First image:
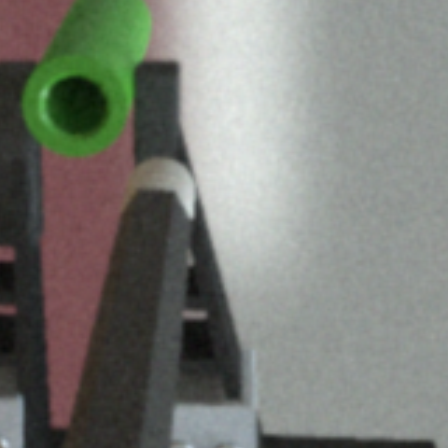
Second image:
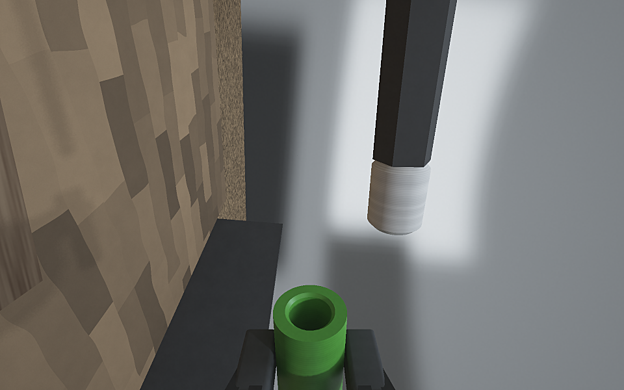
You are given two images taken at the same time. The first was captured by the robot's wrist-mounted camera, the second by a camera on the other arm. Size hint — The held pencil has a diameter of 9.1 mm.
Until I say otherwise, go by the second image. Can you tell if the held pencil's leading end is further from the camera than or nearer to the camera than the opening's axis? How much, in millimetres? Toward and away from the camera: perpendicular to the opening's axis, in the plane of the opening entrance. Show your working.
The second image: leading end at [393, 224], opening at [310, 310]
The first image: leading end at [161, 187], opening at [74, 106]
Let g be the gap along the axis, d the offset away from the second image's camera, and s the offset to the right in the second image
s ≈ 14.8 mm
In the second image it looks 13.7 mm out along the axis: 0.7 g + 0.7 d - 0.11 s = 13.7
In the first image it looks 5.6 mm out along the axis: 0.32 g - 0.92 d - 0.24 s = 5.6
Solving: g = 23.6 mm, d = -1.7 mm
Answer: 1.7 mm nearer
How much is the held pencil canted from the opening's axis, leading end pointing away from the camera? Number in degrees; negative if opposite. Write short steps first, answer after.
If it were straight, the held pencil would be seen about 62° from end-on
It's seen about 63° from end-on
Its back end leans 63 - 62 = 1° further from the camera, so its leading end points nearer to the camera
Answer: -1
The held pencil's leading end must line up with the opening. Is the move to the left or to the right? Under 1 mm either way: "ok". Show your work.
Leading end at [393, 224], opening at [310, 310]
Gap along the axis ≈ 23.6 mm
Pushed straight in, it lands at [380, 325]
Its miss has a component of 70.8 px to the right
Scale that way ≈ 4.78 px/mm
Offset = 70.8 / 4.78 = 14.8 mm
Answer: left
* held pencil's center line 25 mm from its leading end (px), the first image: [148, 259]
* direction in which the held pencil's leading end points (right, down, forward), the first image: [0.12, -0.32, 0.94]
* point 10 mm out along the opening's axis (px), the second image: [310, 273]
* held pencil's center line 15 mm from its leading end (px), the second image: [404, 138]
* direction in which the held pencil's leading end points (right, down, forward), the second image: [0.00, 0.92, 0.39]
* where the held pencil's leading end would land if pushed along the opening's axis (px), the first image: [170, 132]
